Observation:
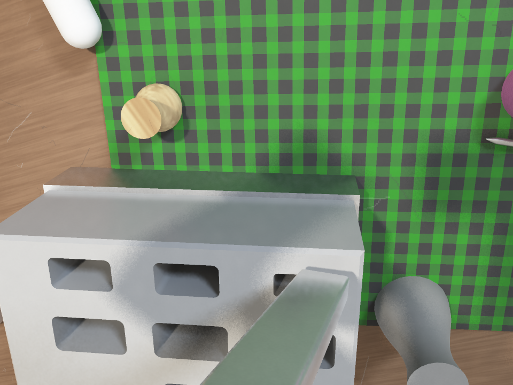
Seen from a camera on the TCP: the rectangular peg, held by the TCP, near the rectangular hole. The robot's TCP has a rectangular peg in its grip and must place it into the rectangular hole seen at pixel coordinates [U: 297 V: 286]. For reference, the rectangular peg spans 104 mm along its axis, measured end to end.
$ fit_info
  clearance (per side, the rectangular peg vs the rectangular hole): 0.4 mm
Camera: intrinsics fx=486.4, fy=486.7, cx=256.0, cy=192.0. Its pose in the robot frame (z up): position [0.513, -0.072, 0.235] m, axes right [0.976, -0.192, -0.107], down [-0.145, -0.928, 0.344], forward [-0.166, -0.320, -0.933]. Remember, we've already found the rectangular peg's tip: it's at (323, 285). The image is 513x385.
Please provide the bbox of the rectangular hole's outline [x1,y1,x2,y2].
[273, 273, 322, 299]
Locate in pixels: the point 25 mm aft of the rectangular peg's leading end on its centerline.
(309, 307)
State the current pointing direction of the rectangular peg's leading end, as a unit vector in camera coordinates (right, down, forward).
[0.30, -0.09, 0.95]
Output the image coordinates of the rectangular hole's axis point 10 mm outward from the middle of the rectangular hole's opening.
(296, 301)
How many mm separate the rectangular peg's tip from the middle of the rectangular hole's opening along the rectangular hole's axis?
9 mm
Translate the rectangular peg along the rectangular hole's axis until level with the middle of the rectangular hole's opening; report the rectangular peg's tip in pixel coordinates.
(322, 271)
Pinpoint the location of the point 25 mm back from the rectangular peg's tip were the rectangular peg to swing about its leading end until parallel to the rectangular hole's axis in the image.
(325, 329)
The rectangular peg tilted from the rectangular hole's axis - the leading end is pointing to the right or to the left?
right
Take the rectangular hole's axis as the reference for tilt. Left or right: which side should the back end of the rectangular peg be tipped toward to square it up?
Right
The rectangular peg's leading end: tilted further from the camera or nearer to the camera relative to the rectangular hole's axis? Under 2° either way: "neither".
further
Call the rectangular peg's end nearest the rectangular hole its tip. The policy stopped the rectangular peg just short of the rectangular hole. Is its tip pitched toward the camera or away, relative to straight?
Its tip is pitched away from the camera.
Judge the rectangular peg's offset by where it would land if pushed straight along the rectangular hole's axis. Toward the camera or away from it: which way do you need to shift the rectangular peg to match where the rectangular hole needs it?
Away
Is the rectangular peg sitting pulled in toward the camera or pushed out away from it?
Pulled in toward the camera, 6 mm.
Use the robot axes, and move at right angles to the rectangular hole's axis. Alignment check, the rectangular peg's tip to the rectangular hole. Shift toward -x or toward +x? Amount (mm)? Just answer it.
-x, 10 mm
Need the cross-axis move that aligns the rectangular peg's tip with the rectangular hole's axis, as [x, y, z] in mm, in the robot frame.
[-10.0, -4.8, 0.0]
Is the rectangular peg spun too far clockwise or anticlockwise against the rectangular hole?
clockwise
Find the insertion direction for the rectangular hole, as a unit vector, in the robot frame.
[0.00, 0.00, -1.00]
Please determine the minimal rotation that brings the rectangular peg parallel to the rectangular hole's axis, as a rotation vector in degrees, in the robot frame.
[16, 9, 0]
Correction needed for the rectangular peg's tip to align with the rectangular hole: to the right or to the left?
left
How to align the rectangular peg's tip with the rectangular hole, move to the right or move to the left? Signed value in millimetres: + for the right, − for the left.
-9
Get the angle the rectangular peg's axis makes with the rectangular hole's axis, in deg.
18°
